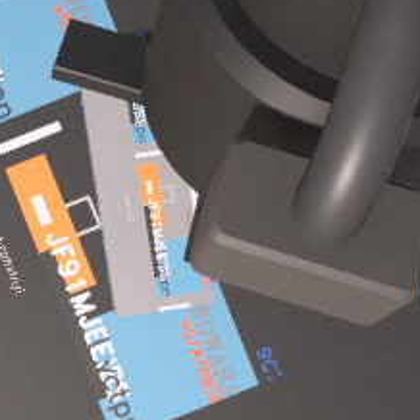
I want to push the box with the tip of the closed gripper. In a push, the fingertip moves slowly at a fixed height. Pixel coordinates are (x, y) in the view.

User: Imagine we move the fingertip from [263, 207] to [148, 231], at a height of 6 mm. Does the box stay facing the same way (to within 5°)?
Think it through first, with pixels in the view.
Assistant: In the view, it goes mostly left.
The center of mass is at [144, 195].
The push's line passes below the center of mass.
Pushing left, below the center of mass, turns it clockwise.
Answer: No.
